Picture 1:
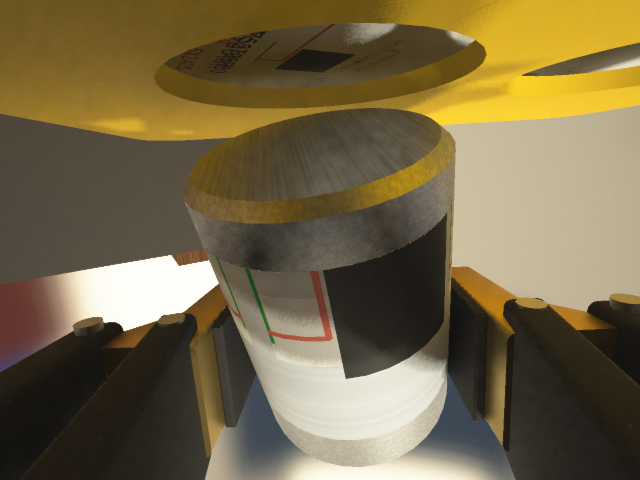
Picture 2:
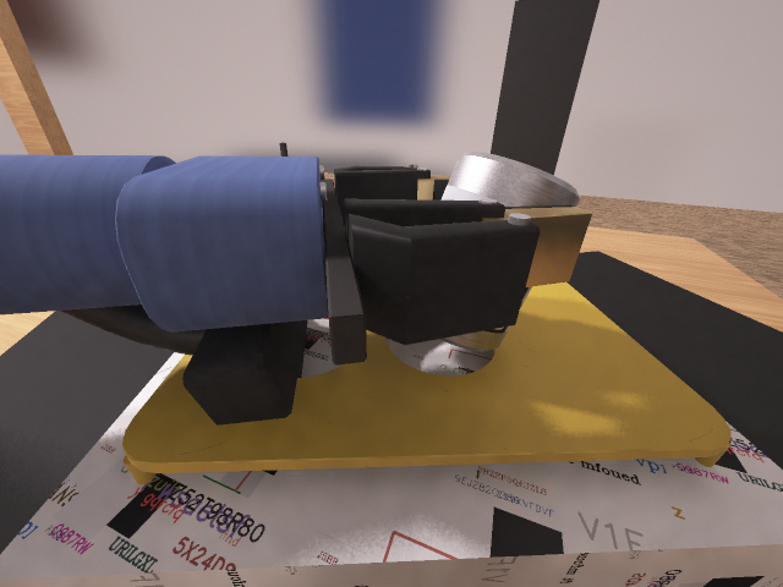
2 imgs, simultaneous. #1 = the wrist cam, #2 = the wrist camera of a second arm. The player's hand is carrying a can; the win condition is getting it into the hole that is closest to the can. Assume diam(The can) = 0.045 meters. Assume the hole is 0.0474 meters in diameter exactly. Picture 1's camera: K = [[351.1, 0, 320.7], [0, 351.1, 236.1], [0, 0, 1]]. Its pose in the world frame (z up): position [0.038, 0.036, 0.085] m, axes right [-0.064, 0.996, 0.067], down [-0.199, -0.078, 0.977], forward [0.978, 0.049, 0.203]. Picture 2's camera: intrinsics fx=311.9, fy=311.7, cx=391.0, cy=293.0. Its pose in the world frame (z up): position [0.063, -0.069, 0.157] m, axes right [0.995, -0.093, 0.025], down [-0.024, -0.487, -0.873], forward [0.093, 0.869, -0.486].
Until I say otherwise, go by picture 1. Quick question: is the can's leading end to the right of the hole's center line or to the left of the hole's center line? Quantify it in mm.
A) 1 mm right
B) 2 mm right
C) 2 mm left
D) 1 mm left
C
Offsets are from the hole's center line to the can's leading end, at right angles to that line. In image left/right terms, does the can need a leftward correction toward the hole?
No
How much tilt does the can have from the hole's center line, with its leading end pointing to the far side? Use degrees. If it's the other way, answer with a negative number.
-20
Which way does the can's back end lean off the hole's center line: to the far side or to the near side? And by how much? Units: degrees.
far side, 20°
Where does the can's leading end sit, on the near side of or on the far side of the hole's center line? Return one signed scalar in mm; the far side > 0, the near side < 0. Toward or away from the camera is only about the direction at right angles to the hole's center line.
+2
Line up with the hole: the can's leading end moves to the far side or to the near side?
near side
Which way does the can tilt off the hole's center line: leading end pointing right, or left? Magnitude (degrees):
left, 6°
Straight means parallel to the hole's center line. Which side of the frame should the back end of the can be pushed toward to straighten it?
Left
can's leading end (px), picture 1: (312, 143)
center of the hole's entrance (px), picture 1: (319, 83)
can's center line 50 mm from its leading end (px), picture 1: (349, 343)
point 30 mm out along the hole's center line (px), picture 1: (331, 266)
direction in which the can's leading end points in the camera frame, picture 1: [-0.17, -0.83, -0.53]
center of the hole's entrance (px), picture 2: (440, 337)
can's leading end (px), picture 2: (447, 322)
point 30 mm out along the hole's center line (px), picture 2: (447, 276)
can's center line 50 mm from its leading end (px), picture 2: (502, 209)
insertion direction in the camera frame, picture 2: [-0.03, 0.87, 0.49]
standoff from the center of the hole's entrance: 9 mm
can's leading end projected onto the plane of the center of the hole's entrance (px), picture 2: (445, 339)
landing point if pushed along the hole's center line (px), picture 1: (308, 86)
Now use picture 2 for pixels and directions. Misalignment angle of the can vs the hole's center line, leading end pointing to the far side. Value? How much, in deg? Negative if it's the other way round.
-14
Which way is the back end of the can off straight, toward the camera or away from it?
Away from the camera, by 14°.
